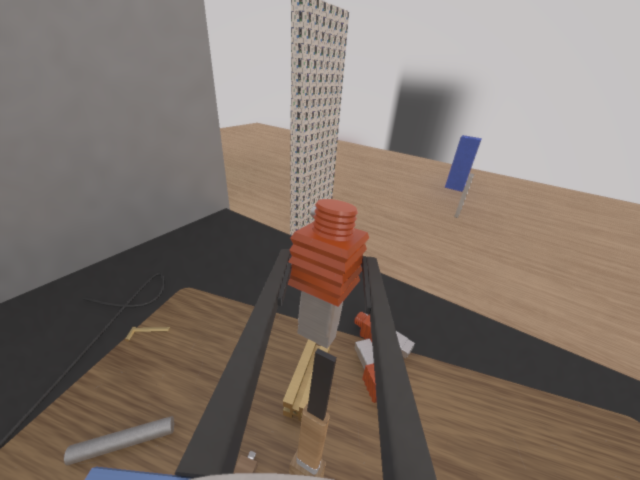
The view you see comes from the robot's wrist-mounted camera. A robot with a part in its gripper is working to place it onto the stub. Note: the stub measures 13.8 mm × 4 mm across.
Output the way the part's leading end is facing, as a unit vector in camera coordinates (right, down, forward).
[-0.13, 0.90, 0.41]
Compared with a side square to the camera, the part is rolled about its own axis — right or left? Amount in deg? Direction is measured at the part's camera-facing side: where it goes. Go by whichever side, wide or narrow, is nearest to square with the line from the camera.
Left, 23°
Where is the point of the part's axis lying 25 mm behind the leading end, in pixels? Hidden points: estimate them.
(321, 303)
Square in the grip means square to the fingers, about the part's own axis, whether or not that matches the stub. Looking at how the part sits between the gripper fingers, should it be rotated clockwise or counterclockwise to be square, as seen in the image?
Counterclockwise
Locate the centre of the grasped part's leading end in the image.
(316, 335)
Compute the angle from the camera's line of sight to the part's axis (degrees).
46°
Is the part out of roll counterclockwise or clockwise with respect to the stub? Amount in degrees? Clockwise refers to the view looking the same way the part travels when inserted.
Clockwise, 2°
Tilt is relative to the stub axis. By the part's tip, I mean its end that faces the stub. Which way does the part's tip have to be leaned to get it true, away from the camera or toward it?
Away
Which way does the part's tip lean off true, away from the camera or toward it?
Toward
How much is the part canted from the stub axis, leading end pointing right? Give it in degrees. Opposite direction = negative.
-1
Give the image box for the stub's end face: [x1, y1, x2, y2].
[314, 347, 336, 362]
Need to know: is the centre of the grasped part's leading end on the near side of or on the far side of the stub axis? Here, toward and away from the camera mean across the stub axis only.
Far side
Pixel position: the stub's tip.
(325, 354)
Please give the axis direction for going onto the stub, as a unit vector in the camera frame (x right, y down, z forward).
[-0.11, 0.89, 0.45]
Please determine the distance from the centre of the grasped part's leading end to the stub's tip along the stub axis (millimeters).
10.6 mm
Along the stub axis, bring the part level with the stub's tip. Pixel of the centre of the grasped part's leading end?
(314, 346)
